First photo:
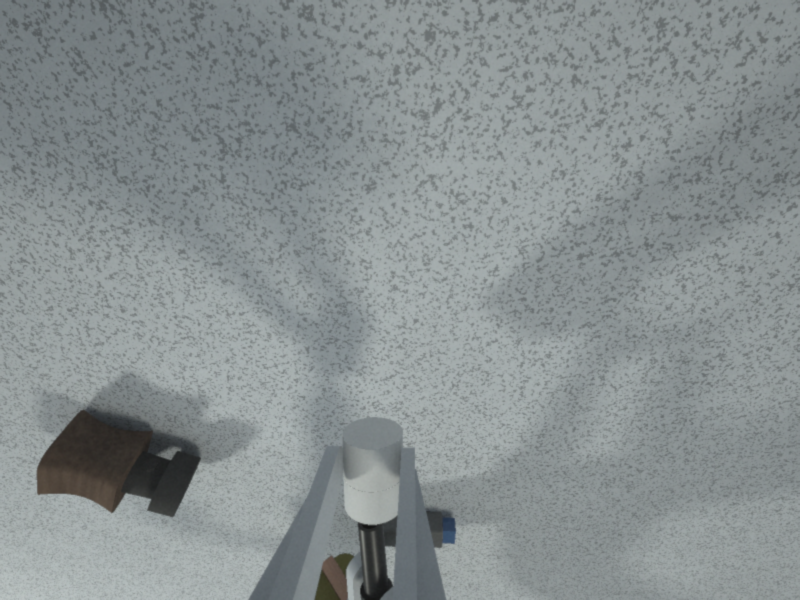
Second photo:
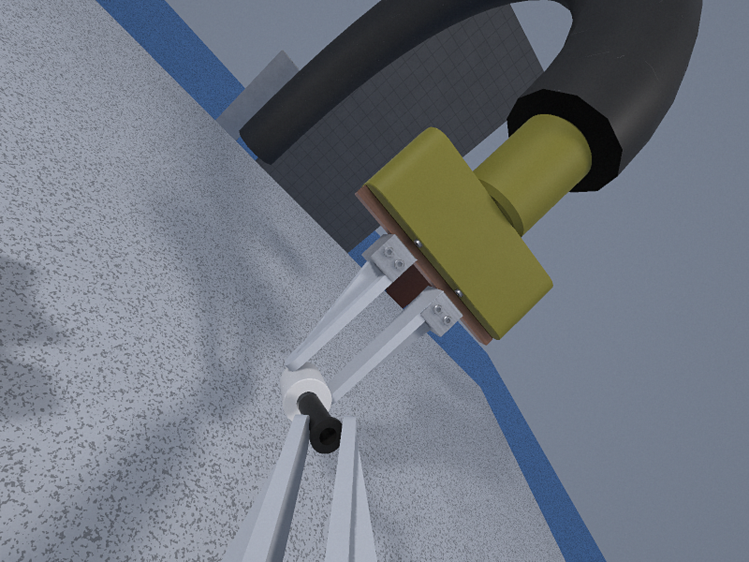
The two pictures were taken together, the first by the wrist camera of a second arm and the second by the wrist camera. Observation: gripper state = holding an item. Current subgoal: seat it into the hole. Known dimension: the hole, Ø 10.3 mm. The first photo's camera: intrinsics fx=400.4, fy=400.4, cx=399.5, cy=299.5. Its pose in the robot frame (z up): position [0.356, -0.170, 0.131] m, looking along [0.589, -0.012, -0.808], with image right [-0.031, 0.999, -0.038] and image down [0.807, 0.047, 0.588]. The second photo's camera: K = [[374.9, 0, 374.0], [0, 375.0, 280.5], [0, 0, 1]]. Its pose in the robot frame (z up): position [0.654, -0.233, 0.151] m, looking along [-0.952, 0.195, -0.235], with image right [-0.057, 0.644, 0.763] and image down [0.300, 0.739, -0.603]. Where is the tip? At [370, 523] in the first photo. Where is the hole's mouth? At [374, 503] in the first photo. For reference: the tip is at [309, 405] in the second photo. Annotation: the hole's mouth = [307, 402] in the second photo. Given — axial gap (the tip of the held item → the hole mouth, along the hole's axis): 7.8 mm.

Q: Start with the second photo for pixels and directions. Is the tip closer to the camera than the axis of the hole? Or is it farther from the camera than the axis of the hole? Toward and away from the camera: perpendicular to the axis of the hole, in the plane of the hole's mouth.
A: Closer
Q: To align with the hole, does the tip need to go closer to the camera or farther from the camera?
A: Farther
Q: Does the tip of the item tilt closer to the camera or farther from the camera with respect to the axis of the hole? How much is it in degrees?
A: 2° closer
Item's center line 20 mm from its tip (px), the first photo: [374, 569]
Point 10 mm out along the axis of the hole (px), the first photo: [374, 525]
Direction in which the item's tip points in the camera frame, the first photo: [-0.08, -0.99, -0.14]
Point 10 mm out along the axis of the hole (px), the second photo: [310, 411]
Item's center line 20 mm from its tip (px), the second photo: [321, 424]
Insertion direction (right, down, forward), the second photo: [-0.29, -0.06, 0.95]
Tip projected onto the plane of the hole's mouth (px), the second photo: [307, 398]
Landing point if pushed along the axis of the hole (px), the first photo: [369, 505]
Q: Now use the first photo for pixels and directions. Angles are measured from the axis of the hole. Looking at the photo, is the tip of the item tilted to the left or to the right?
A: To the left.
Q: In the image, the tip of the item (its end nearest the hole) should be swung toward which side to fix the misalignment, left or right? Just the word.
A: right
